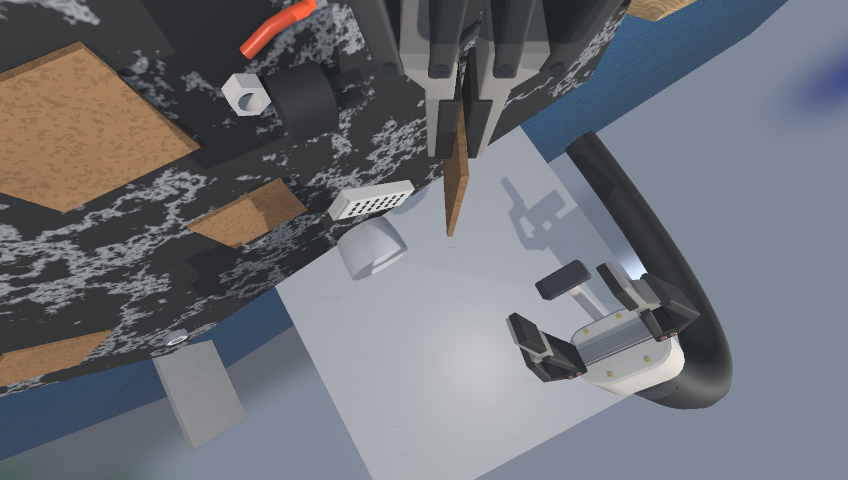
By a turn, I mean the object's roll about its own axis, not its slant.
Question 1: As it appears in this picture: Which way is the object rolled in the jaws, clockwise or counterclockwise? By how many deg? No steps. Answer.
2° counterclockwise
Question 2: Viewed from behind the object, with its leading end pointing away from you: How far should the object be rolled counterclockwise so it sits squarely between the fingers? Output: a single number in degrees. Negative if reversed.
-2
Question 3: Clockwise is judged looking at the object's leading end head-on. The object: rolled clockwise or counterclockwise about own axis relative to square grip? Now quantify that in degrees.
2° clockwise
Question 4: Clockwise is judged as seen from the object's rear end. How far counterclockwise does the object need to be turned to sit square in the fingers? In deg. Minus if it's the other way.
-2
